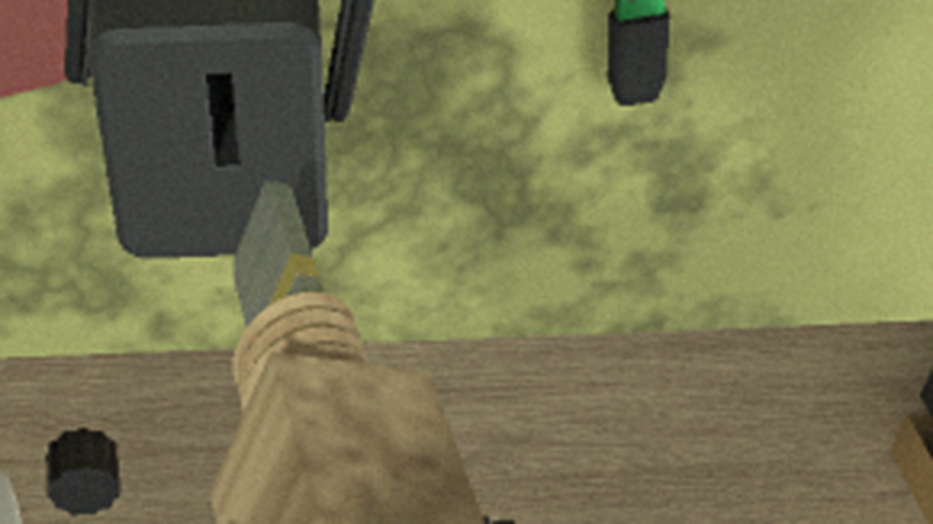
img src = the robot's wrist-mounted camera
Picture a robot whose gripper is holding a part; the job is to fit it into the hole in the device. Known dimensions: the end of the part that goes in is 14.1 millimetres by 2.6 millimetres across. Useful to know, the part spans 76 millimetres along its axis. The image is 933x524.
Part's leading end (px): (258, 221)
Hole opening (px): (222, 122)
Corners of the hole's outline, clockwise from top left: (205, 75), (231, 73), (239, 166), (215, 167)
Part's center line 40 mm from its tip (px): (327, 465)
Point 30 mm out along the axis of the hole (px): (219, 277)
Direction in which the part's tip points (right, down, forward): [-0.22, -0.69, 0.69]
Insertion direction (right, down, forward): [-0.04, -0.72, 0.69]
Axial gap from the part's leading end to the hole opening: 21.9 mm
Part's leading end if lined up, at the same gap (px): (220, 231)
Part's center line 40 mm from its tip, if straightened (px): (259, 474)
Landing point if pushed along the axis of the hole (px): (257, 112)
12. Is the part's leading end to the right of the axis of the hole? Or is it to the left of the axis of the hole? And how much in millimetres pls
Right, 4.5 mm
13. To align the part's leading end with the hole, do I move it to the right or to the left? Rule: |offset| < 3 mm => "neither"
Left
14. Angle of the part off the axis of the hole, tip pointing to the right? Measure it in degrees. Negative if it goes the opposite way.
-10
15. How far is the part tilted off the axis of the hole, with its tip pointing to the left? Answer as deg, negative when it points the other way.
+10
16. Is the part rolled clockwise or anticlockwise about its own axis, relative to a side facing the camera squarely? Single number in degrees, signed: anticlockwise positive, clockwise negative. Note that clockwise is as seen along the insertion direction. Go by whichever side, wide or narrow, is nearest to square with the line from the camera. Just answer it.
-31
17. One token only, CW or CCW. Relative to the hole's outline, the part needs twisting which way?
CCW
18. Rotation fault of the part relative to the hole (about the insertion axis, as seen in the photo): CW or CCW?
CW
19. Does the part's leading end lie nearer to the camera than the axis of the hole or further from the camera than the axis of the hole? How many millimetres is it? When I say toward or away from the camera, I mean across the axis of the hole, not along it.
Nearer, 1.7 mm
